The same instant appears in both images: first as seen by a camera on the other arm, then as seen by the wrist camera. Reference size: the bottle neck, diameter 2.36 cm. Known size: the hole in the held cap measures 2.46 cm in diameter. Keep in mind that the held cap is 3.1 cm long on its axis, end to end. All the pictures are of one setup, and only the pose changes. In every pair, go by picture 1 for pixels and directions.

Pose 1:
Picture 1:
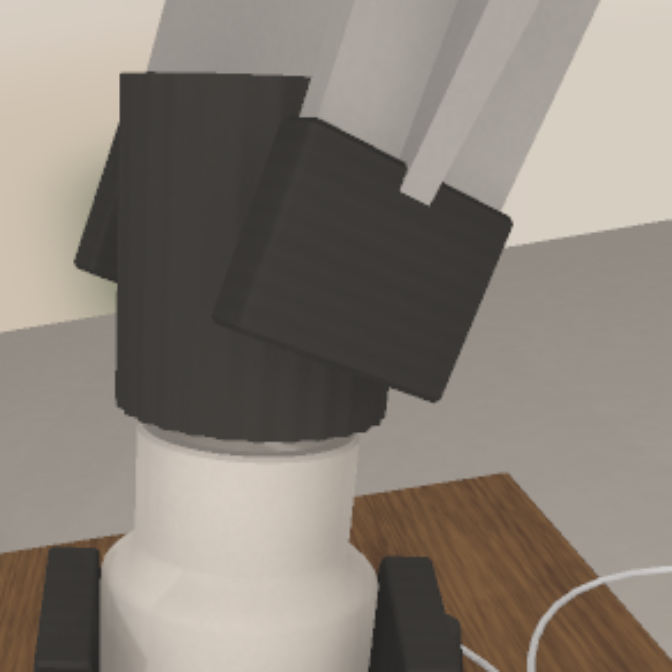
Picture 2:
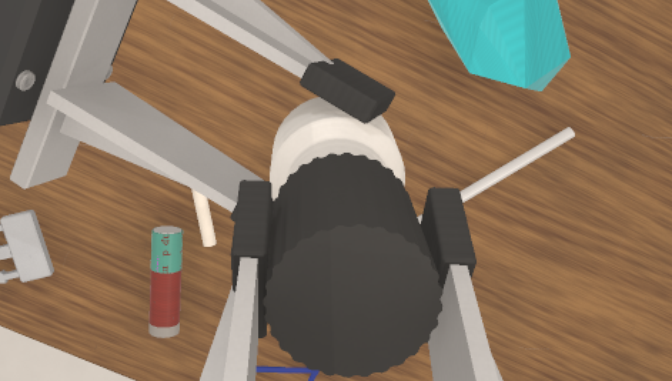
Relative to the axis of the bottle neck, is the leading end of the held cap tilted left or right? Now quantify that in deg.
0°

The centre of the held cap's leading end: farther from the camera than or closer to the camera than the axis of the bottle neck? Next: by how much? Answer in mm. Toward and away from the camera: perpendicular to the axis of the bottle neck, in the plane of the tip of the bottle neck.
0.0 mm
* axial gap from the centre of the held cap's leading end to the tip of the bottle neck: 2.3 mm

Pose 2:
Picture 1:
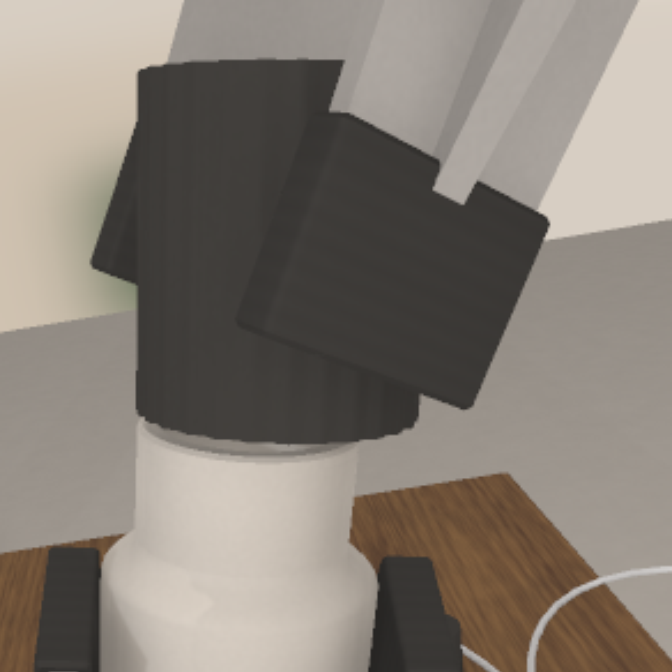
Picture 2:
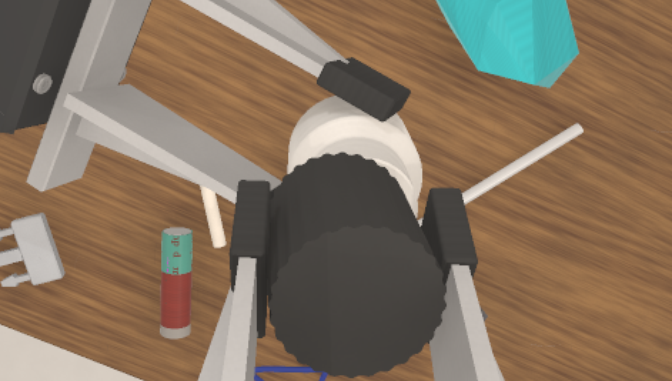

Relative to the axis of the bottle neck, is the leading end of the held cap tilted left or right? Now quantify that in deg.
right, 1°

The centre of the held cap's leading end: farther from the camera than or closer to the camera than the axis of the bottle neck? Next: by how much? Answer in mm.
closer, 4.1 mm
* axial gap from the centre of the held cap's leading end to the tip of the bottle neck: 2.7 mm

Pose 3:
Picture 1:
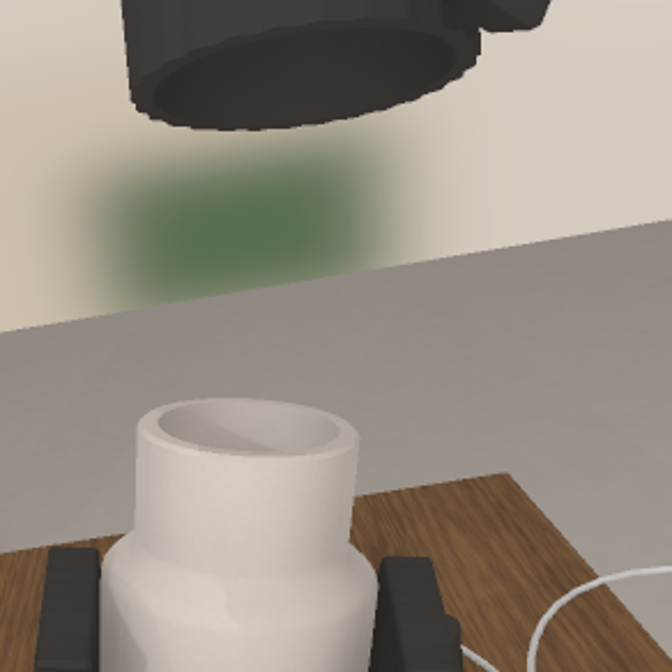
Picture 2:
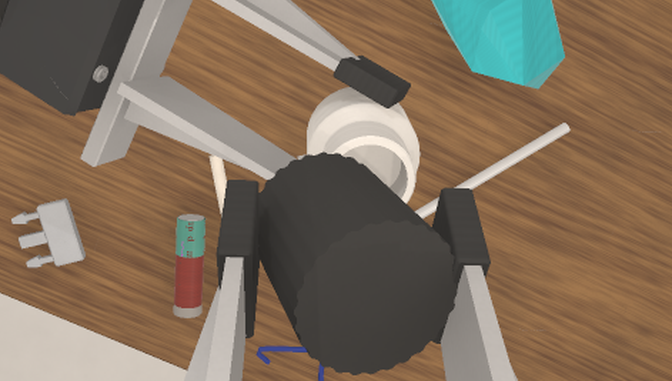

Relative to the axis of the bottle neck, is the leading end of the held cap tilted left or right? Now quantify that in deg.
right, 9°

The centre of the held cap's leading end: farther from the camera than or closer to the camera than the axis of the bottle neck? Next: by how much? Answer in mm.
closer, 14.1 mm
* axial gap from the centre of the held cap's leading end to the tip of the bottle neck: 33.0 mm
